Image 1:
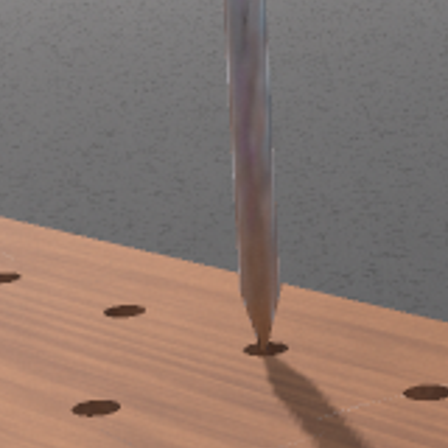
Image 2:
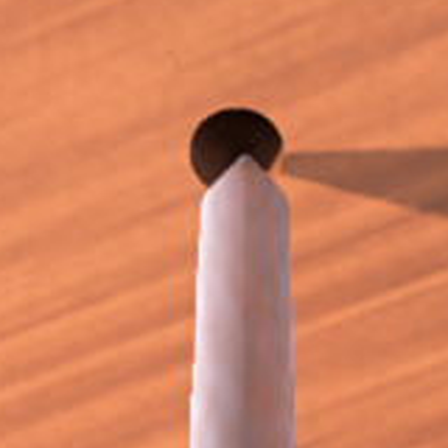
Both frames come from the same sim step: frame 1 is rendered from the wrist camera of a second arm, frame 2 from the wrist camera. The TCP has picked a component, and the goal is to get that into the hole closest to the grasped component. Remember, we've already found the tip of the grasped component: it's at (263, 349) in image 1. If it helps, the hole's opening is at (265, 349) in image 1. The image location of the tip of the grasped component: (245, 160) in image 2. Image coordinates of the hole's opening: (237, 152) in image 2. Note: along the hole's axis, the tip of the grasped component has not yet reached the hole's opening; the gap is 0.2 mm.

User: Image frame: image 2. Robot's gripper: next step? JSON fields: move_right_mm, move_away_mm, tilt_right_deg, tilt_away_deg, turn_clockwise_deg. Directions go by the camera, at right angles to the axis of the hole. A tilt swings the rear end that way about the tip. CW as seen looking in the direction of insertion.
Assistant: {"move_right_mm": -0.4, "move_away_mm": -0.3, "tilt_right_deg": -1, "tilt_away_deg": 0, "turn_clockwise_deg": 0}
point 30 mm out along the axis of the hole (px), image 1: (248, 56)
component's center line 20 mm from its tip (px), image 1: (253, 157)
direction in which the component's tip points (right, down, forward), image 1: [0.04, 0.95, 0.32]
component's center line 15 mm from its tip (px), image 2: (244, 295)
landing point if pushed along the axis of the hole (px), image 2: (245, 159)
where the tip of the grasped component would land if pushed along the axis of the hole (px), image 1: (263, 350)
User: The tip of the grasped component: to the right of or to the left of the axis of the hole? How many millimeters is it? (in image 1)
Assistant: 0 mm
